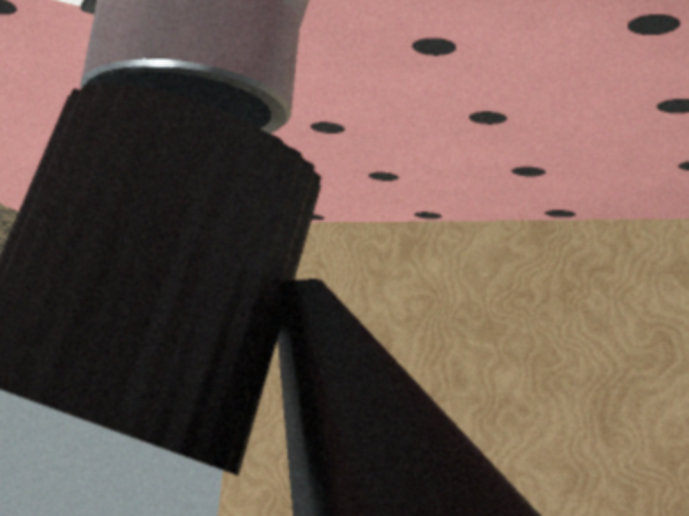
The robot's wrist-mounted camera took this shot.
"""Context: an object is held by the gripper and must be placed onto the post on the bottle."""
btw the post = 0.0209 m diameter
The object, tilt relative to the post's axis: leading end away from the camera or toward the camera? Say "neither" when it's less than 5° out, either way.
neither
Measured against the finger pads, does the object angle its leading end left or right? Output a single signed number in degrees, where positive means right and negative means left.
21
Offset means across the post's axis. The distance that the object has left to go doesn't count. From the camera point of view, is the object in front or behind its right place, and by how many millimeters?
Behind, 0.8 mm
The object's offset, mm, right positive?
1.3 mm
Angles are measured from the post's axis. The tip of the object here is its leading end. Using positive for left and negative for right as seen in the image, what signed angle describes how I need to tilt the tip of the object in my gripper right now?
11°
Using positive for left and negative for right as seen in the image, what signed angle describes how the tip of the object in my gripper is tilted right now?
-11°
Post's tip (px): (185, 106)
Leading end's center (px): (192, 145)
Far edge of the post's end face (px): (181, 138)
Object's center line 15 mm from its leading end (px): (138, 297)
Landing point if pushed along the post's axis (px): (197, 111)
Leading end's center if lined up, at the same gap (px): (179, 140)
